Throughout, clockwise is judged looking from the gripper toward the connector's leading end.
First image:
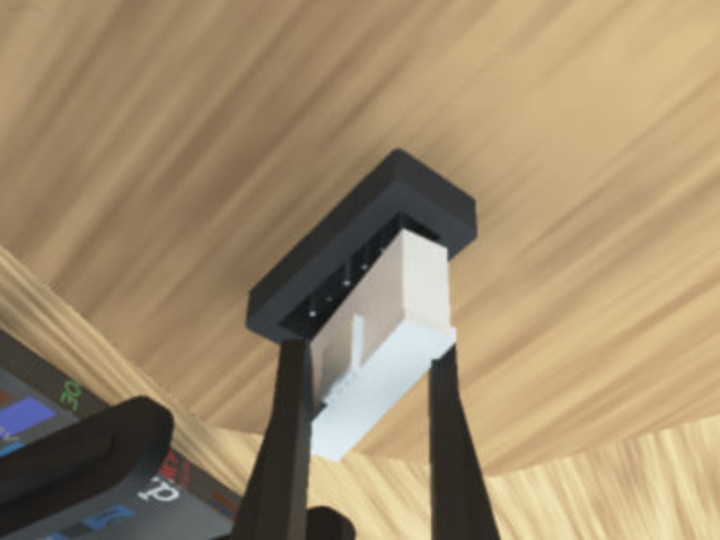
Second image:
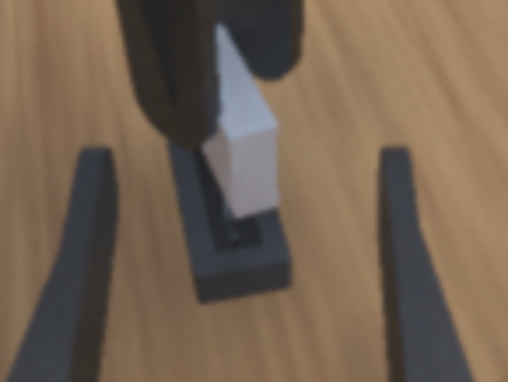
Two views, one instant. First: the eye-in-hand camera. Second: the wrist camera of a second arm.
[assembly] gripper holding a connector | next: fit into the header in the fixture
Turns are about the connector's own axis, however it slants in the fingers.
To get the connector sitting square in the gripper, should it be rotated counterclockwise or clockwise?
Counterclockwise
